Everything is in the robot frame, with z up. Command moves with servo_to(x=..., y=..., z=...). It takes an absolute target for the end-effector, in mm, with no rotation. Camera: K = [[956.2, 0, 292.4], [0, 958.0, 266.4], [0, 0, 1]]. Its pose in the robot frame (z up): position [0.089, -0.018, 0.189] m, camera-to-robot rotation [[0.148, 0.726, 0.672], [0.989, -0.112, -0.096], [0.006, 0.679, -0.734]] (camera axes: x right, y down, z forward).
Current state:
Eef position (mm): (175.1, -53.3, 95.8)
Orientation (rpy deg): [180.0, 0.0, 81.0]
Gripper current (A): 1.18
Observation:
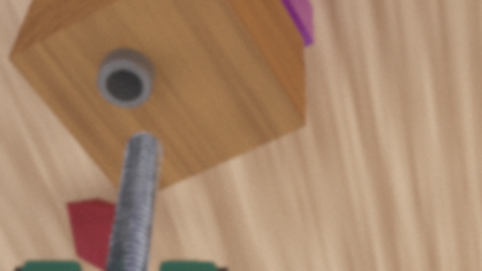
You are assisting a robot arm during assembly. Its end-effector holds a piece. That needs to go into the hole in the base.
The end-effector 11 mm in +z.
servo_to(x=175.1, y=-53.3, z=106.8)

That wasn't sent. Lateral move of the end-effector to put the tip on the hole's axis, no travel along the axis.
servo_to(x=169.5, y=-56.5, z=95.8)
